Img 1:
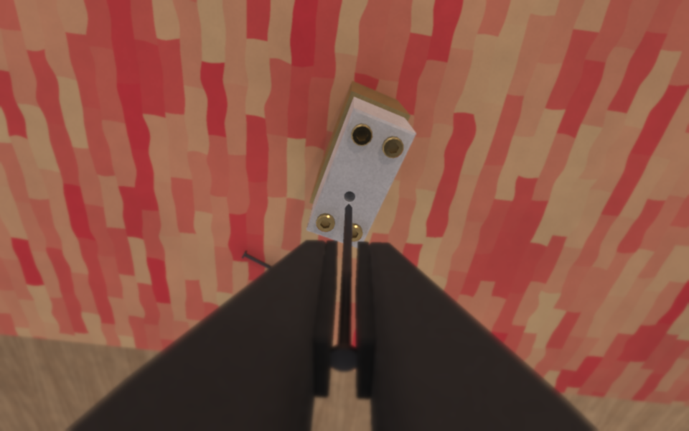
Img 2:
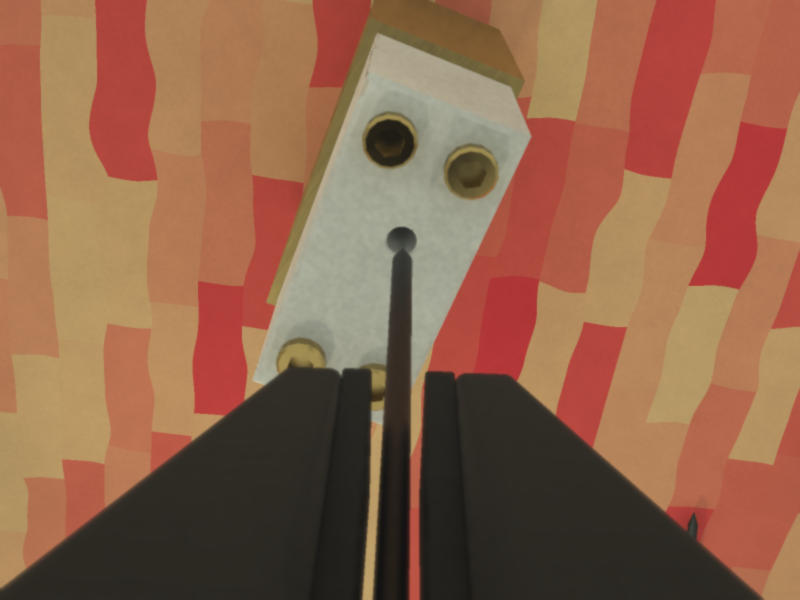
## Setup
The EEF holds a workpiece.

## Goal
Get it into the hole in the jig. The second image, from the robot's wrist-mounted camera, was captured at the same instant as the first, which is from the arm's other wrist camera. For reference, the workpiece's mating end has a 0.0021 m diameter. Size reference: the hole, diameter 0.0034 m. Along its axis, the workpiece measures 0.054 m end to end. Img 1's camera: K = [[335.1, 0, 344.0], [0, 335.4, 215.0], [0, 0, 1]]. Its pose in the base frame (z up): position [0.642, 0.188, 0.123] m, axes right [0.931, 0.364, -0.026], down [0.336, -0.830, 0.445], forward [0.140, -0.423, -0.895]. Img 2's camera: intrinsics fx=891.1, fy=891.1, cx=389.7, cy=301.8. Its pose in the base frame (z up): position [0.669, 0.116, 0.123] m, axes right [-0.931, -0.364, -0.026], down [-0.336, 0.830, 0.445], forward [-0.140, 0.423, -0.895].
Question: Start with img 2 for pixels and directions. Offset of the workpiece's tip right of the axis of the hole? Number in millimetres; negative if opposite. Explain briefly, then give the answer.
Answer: Leading end at (402, 249), hole at (401, 241)
Gap along the axis ≈ 3.7 mm
Pushed straight in, it lands at (403, 236)
Its miss has a component of 1.2 px right
Scale that way ≈ 9.1 px/mm
Offset = 1.2 / 9.1 = 0.1 mm
So: 0.1

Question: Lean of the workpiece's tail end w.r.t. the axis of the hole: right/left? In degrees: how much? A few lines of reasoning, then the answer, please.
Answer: Leading end at (402, 249)
30 mm back along its center line: (397, 406)
If it were straight, that would be at (397, 403)
The difference has a component of 0.0 px left
At about 13.16 px/mm, that's 0.0 / 13.16 = 0.0 mm
Its tail end leans asin(0.0 / 30) = 0° that way
So: 0 degrees

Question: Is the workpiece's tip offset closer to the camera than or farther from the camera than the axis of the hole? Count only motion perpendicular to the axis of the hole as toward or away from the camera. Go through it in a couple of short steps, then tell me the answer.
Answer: Img 2: leading end at (402, 249), hole at (401, 241)
Img 1: leading end at (348, 204), hole at (349, 197)
Let g be the gap along the axis, d the offset away from img 2's camera, and s the offset to the right in img 2
s ≈ 0.1 mm
In img 2 it looks 0.8 mm out along the axis: 0.38 g + 0.92 d = 0.8
In img 1 it looks 2.0 mm out along the axis: 0.39 g - 0.92 d = 2.0
Solving: g = 3.6 mm, d = -0.6 mm
So: closer

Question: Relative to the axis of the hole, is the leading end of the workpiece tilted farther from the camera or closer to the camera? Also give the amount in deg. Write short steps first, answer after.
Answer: Leading end at (402, 249)
30 mm back along its center line: (397, 406)
If it were straight, that would be at (397, 403)
The difference has a component of 2.1 px farther from the camera
At about 11.11 px/mm, that's 2.1 / 11.11 = 0.2 mm
Its tail end leans asin(0.2 / 30) = 0° that way
So: 0 degrees
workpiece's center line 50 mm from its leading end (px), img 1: (344, 338)
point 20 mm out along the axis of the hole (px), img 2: (398, 326)
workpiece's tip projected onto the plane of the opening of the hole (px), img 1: (349, 198)

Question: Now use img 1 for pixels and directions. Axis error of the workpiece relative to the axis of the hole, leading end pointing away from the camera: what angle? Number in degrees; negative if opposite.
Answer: 0

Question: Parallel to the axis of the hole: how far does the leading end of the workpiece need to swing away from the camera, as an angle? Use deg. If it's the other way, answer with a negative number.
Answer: 0

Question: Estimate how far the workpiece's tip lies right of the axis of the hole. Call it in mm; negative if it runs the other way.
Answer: -0.1
